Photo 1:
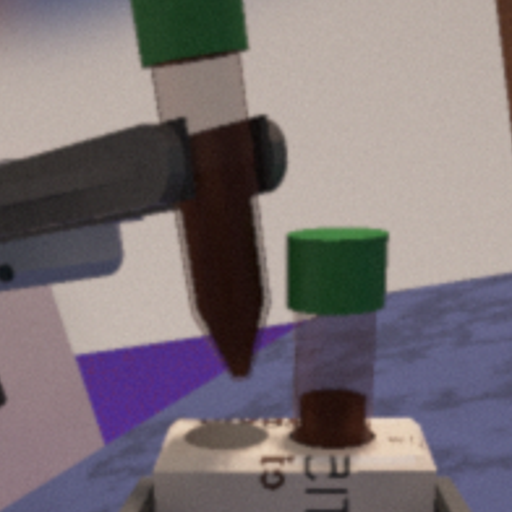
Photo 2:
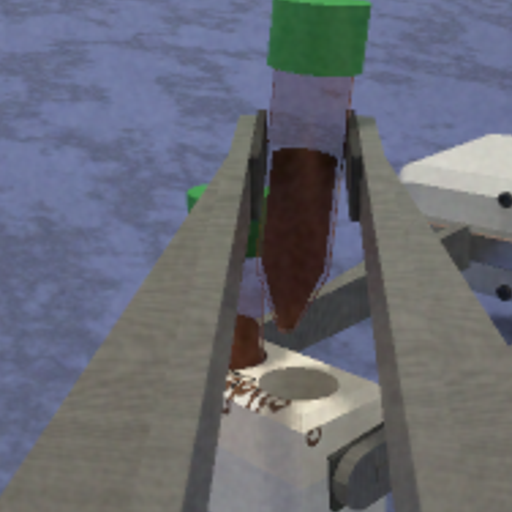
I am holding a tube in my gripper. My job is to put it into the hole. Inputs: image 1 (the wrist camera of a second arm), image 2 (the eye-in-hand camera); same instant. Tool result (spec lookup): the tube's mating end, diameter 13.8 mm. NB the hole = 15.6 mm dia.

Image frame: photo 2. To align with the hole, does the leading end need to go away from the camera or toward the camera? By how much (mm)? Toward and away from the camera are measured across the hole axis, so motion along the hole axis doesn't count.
1.6 mm toward
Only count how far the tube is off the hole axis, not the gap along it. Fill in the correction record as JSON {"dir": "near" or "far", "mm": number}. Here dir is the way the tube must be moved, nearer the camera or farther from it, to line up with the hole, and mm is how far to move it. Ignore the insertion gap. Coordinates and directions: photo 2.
{"dir": "near", "mm": 1.6}
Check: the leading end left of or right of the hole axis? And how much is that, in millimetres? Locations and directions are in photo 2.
2.5 mm left
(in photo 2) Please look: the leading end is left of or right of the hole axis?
Left
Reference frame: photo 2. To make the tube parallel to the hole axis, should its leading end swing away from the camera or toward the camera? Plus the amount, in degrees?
5° toward
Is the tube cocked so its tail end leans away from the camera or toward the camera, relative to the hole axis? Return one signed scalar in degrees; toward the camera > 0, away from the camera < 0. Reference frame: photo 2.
5
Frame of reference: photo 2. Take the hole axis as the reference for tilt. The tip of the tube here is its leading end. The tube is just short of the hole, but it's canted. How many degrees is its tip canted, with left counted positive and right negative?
+5°
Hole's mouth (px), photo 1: [226, 435]
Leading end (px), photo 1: [241, 379]
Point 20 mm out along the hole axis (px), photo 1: [223, 324]
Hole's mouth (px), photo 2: [298, 383]
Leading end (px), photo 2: [285, 329]
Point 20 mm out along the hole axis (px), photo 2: [299, 283]
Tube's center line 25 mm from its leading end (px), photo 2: [299, 205]
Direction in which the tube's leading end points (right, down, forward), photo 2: [-0.07, 0.94, 0.33]
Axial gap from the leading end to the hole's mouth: 10.2 mm
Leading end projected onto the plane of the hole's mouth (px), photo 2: [285, 379]
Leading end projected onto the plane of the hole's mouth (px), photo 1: [242, 434]
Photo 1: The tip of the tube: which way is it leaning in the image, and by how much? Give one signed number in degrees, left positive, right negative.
-7°
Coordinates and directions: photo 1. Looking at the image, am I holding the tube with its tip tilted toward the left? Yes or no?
No
